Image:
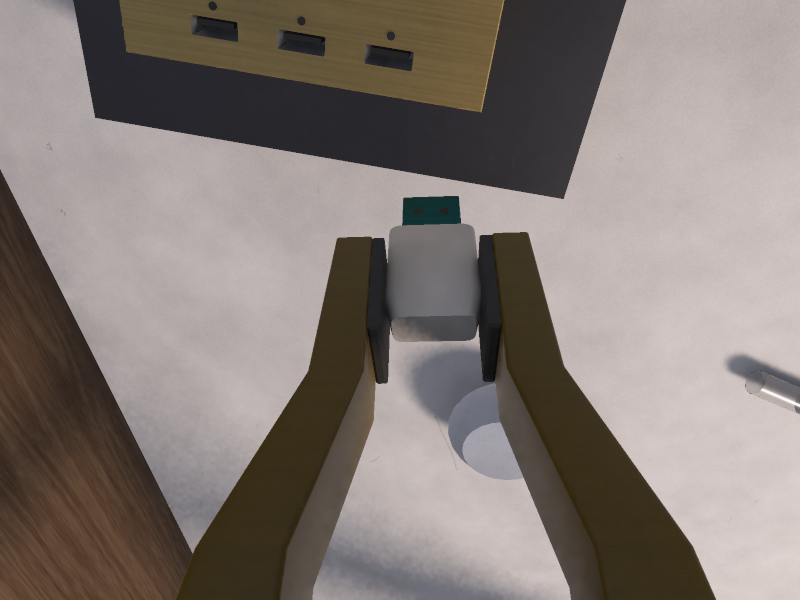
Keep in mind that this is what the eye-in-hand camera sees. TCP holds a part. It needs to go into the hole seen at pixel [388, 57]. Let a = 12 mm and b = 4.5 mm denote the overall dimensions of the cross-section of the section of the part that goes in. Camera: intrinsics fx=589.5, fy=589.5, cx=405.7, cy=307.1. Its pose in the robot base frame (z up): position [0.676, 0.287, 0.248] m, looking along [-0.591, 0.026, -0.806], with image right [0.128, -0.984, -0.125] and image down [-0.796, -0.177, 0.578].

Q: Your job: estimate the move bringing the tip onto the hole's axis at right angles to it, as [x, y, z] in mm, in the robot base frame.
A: [19.3, 17.2, 0.0]
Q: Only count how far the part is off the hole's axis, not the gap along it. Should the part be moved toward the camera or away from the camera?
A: toward the camera
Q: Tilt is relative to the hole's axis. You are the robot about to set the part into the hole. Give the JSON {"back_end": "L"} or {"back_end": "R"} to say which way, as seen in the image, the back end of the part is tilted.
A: {"back_end": "R"}
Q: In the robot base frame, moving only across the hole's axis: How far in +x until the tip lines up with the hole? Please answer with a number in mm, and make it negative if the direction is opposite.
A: 19.3
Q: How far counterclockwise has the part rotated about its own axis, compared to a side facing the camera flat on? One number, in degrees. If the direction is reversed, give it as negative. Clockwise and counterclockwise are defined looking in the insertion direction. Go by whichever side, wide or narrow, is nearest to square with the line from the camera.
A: 0.0
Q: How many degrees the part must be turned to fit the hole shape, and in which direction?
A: 9.6° clockwise
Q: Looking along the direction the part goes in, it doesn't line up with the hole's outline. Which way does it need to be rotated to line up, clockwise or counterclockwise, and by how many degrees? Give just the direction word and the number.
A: clockwise 9.6
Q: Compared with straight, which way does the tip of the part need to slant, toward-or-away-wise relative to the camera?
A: Away from the camera
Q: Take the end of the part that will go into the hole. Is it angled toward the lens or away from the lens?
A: Toward the lens
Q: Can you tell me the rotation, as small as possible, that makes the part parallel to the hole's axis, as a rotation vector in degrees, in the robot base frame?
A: [-7, 7, 0]
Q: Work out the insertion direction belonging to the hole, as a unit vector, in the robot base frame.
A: [0.00, 0.00, -1.00]
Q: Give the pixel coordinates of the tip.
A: (431, 204)
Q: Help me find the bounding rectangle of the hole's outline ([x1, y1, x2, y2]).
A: [364, 43, 413, 71]
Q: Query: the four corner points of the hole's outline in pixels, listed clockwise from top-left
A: (365, 43), (413, 51), (411, 71), (364, 63)
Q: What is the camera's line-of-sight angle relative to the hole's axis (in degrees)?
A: 15.4 degrees
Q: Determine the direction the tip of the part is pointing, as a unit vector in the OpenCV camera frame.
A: [0.02, -0.69, 0.72]
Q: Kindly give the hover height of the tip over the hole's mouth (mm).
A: 37.7 mm
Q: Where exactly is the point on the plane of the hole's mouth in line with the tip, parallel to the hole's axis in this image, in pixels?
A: (443, 143)
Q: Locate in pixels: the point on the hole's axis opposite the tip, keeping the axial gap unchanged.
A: (360, 102)
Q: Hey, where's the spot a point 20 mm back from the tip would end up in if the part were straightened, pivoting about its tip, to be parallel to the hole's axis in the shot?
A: (421, 250)
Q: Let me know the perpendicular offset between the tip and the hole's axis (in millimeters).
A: 25.9 mm
